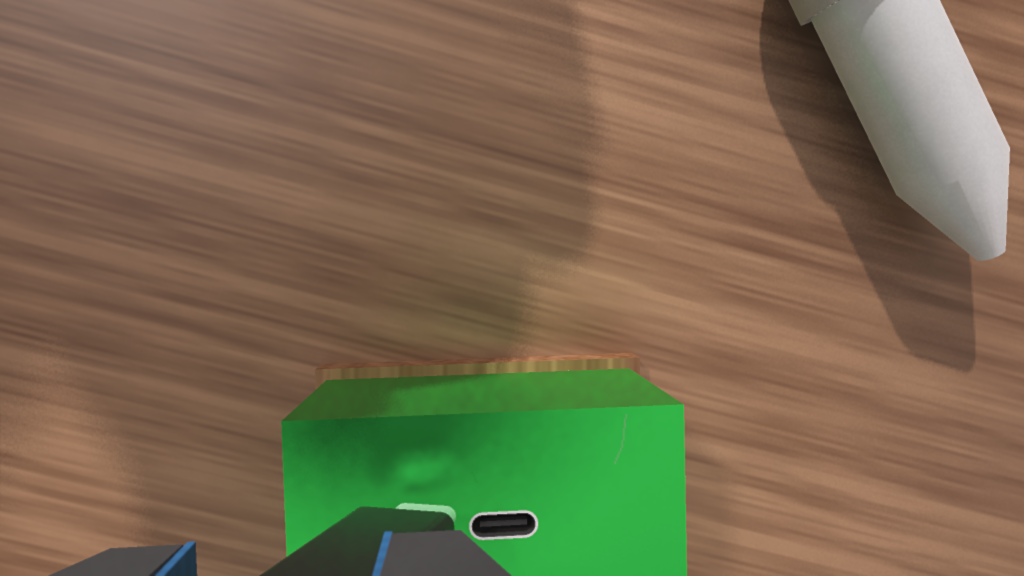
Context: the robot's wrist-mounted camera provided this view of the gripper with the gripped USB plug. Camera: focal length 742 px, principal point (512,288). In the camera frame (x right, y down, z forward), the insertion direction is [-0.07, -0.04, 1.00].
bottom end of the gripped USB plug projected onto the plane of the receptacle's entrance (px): (428,498)
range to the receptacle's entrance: 10.9 cm
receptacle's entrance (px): (503,525)
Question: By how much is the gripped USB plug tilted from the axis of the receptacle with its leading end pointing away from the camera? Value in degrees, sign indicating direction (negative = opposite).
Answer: 0
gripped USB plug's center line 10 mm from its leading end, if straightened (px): (422,542)
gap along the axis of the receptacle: 5.9 mm
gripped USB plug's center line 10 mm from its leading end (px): (394,541)
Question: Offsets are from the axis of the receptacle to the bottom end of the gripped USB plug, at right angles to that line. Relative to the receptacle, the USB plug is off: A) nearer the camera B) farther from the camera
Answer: A
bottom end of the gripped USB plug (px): (426,513)
